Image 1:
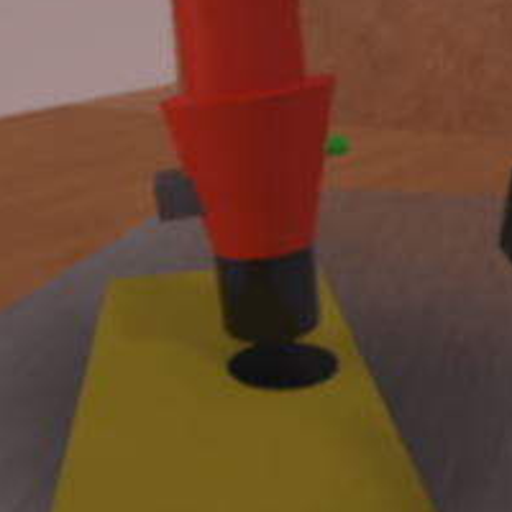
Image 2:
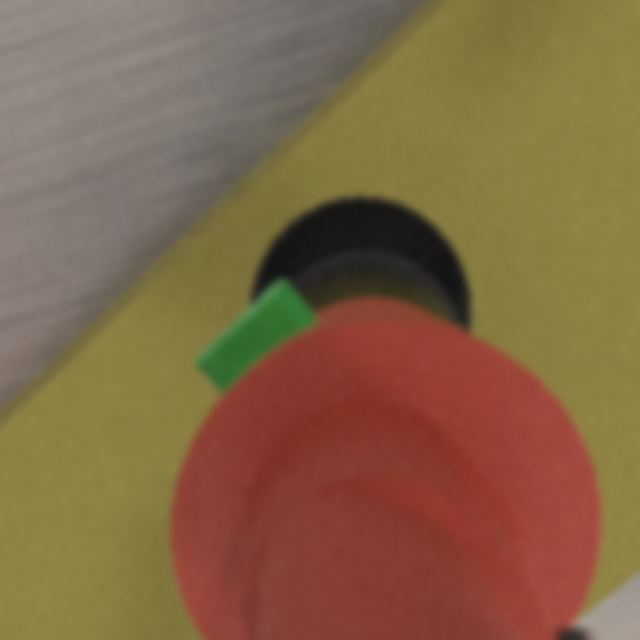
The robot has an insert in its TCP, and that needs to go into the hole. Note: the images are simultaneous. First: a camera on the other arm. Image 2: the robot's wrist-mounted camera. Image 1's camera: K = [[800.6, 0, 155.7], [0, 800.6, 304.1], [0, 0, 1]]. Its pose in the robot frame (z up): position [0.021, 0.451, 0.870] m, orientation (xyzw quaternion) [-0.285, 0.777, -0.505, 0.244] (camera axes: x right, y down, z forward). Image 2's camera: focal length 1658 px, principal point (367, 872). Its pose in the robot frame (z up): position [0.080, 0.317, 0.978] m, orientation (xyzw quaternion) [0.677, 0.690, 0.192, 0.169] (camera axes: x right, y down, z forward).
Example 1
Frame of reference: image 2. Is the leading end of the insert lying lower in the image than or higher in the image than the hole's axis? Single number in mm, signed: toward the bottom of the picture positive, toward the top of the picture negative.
2.1

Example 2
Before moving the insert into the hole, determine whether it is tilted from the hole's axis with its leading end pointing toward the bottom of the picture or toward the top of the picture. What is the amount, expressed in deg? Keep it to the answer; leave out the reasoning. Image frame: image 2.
up, 4°

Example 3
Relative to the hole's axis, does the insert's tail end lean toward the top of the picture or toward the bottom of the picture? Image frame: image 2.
down
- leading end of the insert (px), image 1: (272, 325)
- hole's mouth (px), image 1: (282, 364)
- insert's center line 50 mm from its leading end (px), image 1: (245, 91)
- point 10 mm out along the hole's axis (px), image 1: (280, 322)
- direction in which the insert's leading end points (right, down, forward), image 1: [0.15, 0.93, 0.33]
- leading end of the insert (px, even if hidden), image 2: (364, 353)
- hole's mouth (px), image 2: (360, 315)
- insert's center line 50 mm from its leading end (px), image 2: (386, 538)
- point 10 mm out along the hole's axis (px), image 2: (362, 335)
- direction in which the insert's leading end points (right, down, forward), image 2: [-0.04, -0.56, 0.83]
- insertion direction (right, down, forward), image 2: [-0.03, -0.49, 0.87]
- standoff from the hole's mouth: 9.0 mm
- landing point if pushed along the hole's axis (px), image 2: (362, 335)
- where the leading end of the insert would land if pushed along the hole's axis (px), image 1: (273, 362)

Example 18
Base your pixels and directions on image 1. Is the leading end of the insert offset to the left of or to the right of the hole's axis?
left

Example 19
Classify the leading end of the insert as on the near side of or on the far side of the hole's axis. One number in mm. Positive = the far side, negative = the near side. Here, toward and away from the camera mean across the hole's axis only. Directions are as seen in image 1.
1.1
